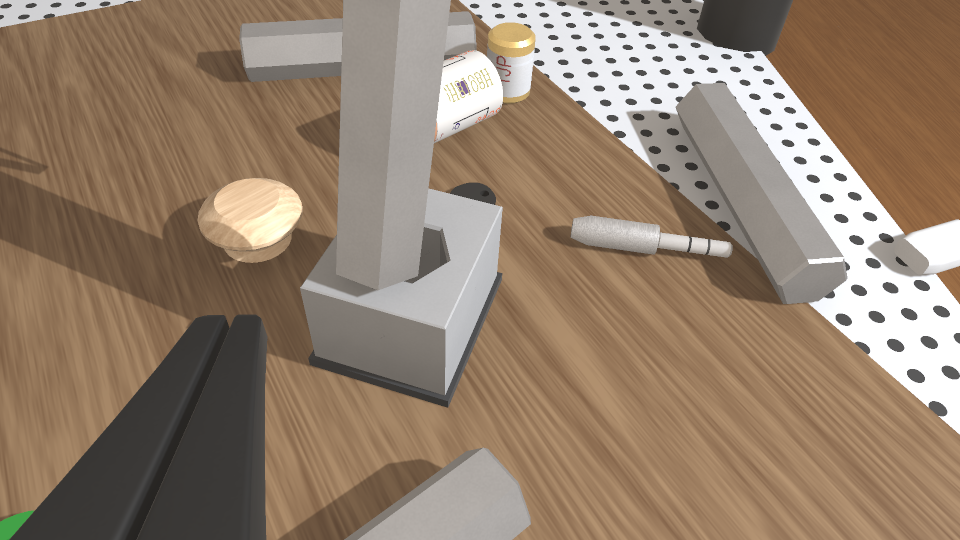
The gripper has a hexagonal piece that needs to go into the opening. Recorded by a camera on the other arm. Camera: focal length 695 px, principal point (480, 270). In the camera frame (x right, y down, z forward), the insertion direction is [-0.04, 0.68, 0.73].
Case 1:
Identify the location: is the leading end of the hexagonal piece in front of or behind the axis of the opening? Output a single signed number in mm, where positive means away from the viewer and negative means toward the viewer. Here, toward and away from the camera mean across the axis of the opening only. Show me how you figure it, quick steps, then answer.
Lower end at (376, 263), opening at (405, 248)
Gap along the axis ≈ 2.5 mm
Pushed straight in, it lands at (377, 269)
Its miss has a component of 18.6 px toward the viewer
Scale that way ≈ 2.22 px/mm
Offset = 18.6 / 2.22 = 8.4 mm
Answer: -8.4
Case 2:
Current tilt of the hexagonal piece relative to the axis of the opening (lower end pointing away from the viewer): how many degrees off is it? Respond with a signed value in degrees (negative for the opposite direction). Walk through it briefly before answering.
If it were straight, the hexagonal piece would be seen about 44° from end-on
It's seen about 52° from end-on
Its rear end leans 52 - 44 = 8° away from the viewer, so its lower end points toward the viewer
Answer: -8
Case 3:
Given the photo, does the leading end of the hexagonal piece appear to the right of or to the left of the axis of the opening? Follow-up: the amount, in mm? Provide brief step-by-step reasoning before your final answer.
Lower end at (376, 263), opening at (405, 248)
Gap along the axis ≈ 2.5 mm
Pushed straight in, it lands at (377, 269)
Its miss has a component of 29.7 px to the left
Scale that way ≈ 3.12 px/mm
Offset = 29.7 / 3.12 = 9.5 mm
Answer: 9.5 mm left
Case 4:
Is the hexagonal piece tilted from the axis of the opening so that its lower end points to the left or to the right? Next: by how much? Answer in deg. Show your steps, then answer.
Lower end at (376, 263)
50 mm back along its center line: (386, 118)
If it were straight, that would be at (363, 132)
The difference has a component of 24.3 px to the right
At about 3.78 px/mm, that's 24.3 / 3.78 = 6.4 mm
Its rear end leans asin(6.4 / 50) = 7° that way, so its lower end points to the left
Answer: 7° left
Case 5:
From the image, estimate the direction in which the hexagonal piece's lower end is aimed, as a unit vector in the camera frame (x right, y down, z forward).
[-0.15, 0.78, 0.61]
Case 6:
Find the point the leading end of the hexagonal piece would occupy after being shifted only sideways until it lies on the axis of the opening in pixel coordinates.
(404, 243)
